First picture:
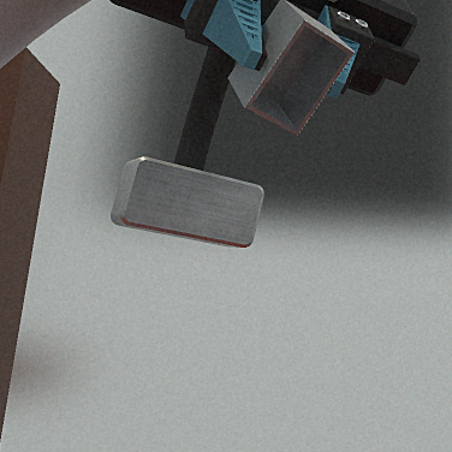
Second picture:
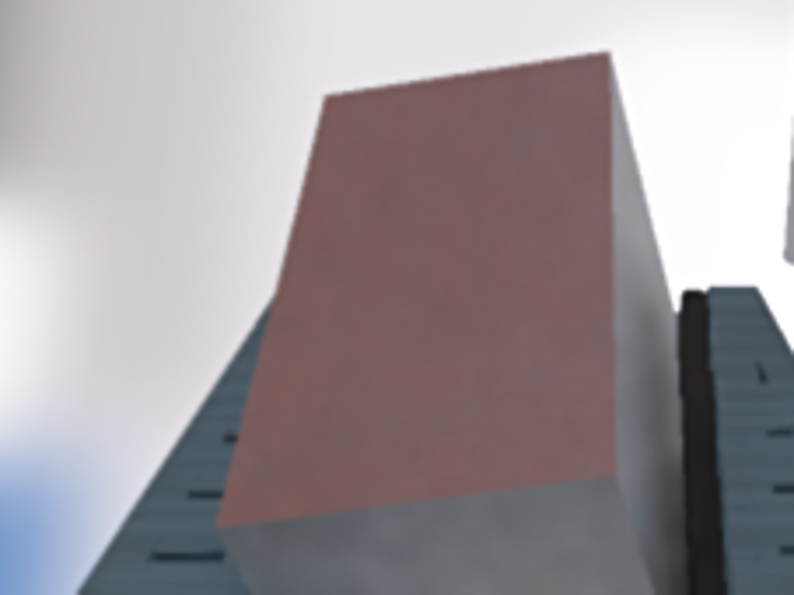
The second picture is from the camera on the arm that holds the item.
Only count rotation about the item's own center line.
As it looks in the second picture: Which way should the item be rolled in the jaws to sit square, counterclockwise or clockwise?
clockwise
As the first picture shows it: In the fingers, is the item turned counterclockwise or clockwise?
clockwise
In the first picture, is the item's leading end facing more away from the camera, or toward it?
toward
